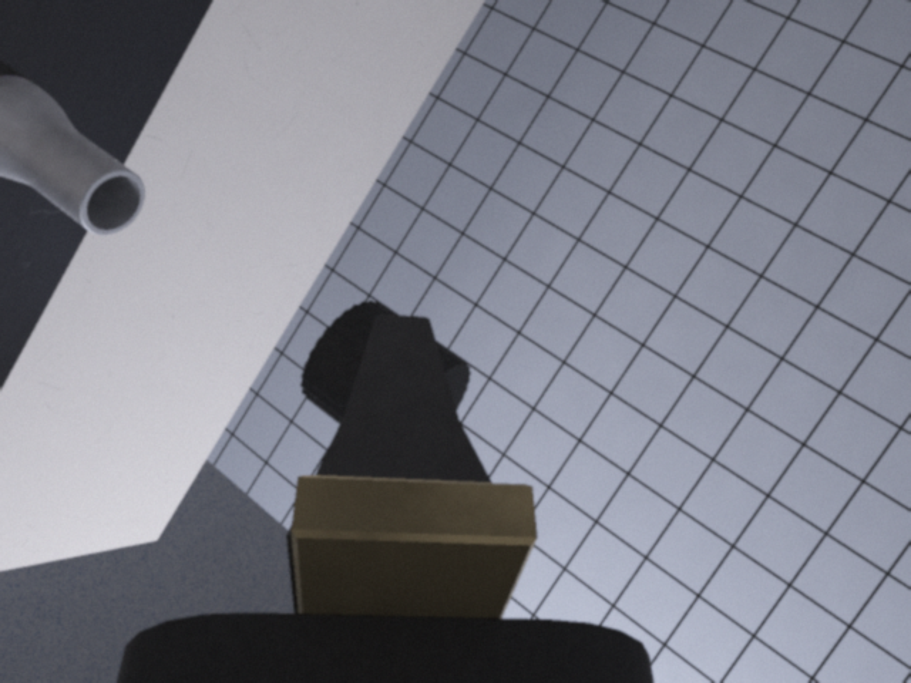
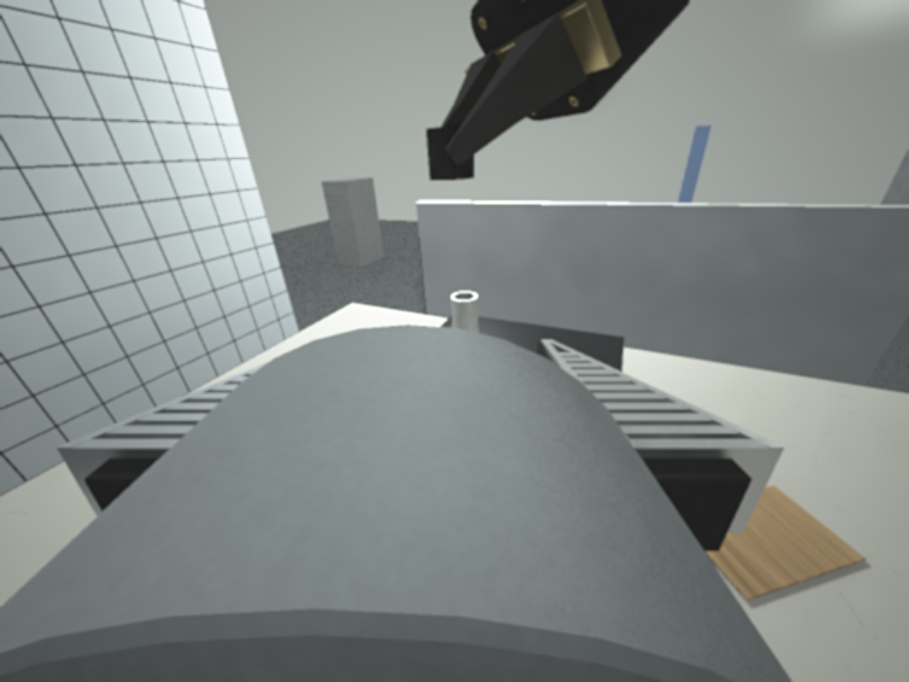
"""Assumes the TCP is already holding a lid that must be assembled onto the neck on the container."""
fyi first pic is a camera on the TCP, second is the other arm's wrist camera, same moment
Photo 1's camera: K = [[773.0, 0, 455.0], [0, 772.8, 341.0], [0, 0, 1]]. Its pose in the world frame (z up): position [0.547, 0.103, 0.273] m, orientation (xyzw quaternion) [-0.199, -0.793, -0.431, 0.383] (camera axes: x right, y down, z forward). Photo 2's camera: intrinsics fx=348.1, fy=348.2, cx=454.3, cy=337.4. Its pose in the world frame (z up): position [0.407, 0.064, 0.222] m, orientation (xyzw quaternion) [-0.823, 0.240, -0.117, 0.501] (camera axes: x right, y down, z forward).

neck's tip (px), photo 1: [114, 203]
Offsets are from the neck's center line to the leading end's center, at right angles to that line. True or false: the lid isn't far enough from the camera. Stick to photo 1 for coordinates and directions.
False
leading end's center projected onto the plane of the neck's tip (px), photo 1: [130, 195]
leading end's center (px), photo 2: [452, 178]
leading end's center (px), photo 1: [343, 351]
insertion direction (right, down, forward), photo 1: [-0.78, -0.53, 0.34]
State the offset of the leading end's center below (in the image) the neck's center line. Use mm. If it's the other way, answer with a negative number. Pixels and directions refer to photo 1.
-3.4
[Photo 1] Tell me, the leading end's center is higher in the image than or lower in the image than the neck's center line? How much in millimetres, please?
higher, 3.4 mm
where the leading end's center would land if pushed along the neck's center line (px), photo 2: [457, 297]
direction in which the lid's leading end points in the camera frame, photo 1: [-0.78, -0.53, 0.34]
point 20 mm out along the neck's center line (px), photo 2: [462, 261]
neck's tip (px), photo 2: [464, 296]
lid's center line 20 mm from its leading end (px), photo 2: [449, 130]
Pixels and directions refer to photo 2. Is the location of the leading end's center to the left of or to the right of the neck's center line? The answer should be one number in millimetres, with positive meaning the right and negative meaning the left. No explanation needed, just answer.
-3.7
